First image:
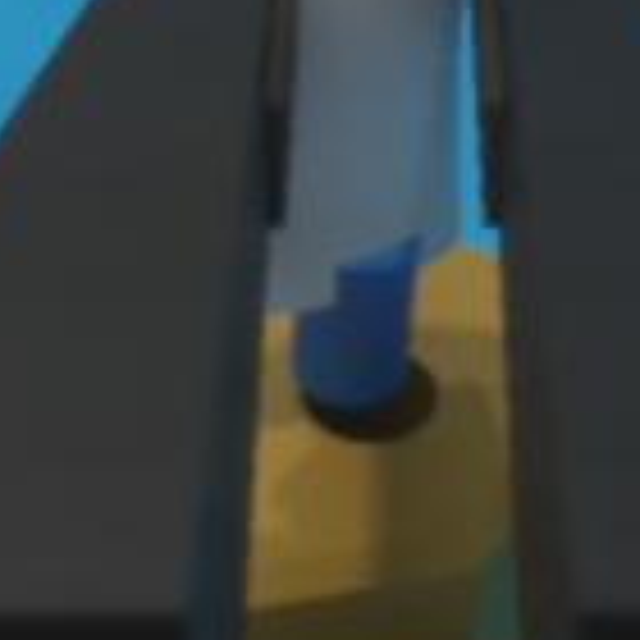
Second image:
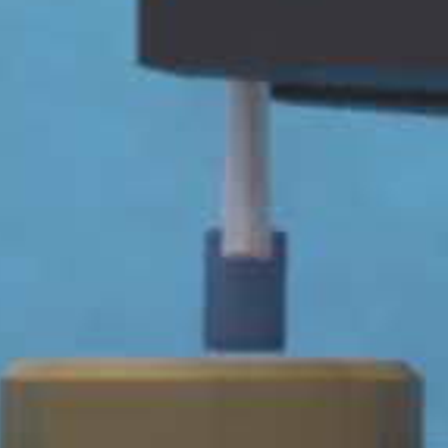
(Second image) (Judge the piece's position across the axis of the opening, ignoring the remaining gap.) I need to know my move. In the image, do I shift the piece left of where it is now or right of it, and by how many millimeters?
Right of it, 2 mm
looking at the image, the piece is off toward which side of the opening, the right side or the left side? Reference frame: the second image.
the left side
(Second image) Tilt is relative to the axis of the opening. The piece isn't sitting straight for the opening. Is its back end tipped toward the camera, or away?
Away
